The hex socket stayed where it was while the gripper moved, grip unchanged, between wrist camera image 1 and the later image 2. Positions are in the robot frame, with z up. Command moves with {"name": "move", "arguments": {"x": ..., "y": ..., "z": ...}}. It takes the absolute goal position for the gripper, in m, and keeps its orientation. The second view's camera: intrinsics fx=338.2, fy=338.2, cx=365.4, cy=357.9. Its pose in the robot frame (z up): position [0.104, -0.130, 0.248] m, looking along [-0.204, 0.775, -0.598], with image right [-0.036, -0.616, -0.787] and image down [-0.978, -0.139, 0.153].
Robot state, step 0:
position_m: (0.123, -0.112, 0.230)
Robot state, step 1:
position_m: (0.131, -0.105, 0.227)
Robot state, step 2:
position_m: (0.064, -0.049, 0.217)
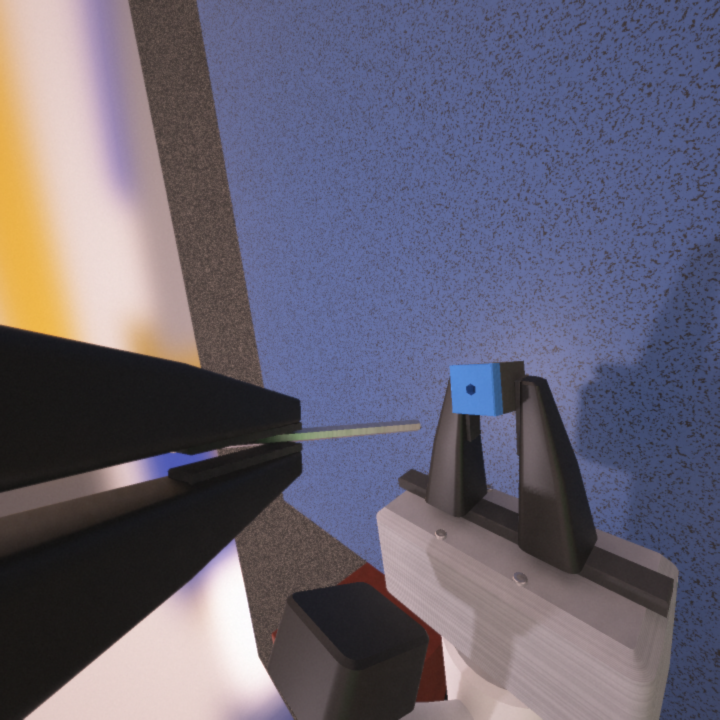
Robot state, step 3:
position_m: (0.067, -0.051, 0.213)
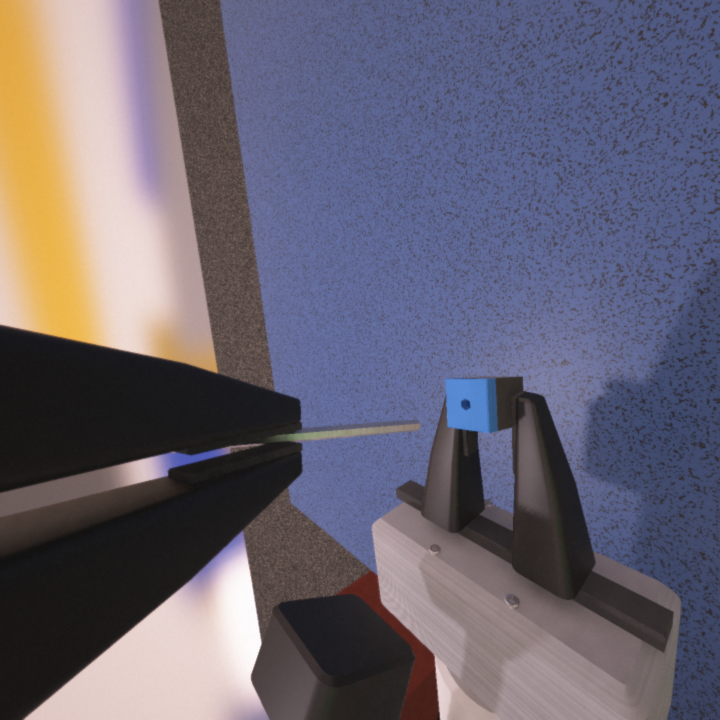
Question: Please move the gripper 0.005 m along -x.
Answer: {"name": "move", "arguments": {"x": 0.062, "y": -0.051, "z": 0.213}}
